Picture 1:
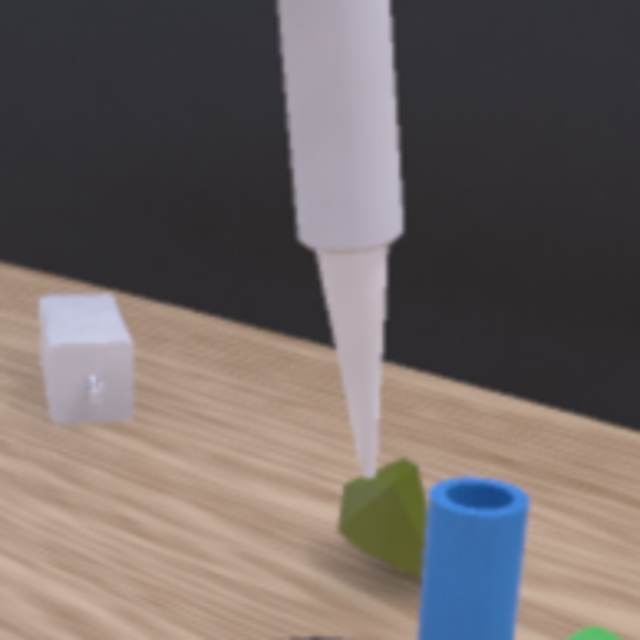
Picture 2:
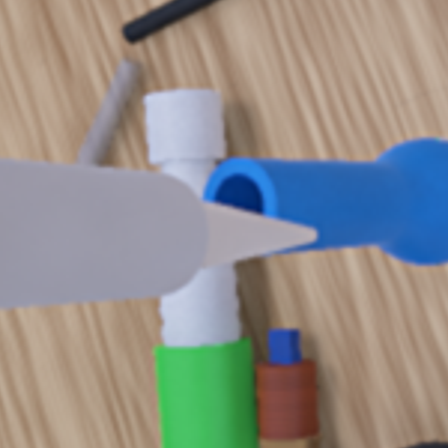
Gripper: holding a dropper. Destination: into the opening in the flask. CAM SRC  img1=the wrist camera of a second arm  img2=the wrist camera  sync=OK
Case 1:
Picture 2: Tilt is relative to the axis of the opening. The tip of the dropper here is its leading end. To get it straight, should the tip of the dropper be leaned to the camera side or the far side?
Lean it 10° to the camera side.
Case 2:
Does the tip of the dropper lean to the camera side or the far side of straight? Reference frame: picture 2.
It leans to the far side, by 10°.
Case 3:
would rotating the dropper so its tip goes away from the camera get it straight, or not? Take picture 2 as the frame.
no
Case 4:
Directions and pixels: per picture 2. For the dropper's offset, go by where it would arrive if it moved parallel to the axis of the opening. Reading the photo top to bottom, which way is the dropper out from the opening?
Toward the bottom
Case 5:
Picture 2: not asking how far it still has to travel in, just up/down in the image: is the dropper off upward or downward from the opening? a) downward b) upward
a
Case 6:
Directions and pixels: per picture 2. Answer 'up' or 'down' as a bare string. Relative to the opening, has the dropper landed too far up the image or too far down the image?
down
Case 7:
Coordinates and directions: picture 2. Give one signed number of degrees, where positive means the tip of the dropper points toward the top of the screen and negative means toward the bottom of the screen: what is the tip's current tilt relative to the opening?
-2
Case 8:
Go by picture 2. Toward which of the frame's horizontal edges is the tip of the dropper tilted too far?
Toward the bottom edge
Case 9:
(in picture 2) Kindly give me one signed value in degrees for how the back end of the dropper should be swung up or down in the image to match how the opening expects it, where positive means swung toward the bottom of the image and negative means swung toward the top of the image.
+2°
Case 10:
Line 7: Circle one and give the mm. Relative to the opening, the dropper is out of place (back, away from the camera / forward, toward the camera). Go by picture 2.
Forward, toward the camera, 18.5 mm
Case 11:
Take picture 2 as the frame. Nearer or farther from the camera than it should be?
nearer
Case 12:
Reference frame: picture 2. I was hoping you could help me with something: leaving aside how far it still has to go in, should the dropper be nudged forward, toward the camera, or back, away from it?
back
